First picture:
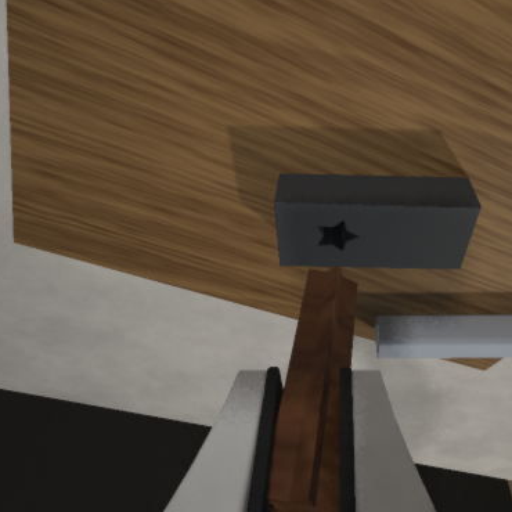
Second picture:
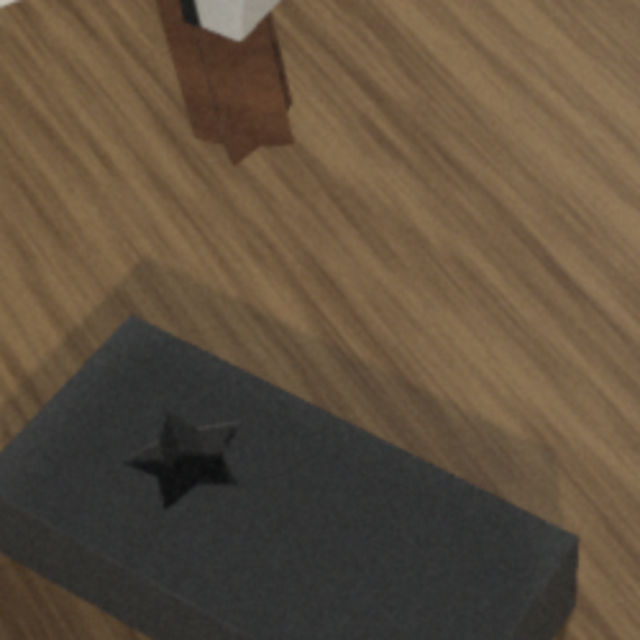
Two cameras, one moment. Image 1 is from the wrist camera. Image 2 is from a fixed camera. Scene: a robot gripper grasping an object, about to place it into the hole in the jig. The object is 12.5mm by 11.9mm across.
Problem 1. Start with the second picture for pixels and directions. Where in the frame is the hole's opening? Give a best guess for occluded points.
(186, 456)

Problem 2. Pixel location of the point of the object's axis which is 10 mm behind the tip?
(232, 63)

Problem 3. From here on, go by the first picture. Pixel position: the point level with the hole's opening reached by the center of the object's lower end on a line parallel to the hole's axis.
(332, 186)

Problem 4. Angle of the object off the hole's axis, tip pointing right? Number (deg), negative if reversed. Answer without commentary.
6

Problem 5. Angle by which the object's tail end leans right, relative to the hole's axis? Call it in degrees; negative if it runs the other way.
-6

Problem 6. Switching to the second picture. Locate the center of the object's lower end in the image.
(249, 130)

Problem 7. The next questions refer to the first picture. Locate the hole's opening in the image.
(335, 236)

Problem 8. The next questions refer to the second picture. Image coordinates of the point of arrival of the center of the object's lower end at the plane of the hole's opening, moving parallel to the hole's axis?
(281, 331)

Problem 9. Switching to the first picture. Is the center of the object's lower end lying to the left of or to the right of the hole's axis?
Left

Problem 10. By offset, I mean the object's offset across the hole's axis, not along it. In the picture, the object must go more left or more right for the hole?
More right

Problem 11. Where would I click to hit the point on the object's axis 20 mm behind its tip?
(319, 359)

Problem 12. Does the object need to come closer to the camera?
No.

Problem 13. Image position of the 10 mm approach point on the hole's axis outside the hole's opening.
(335, 257)

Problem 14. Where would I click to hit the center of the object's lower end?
(331, 281)

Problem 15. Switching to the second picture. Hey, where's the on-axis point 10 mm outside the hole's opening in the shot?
(175, 409)
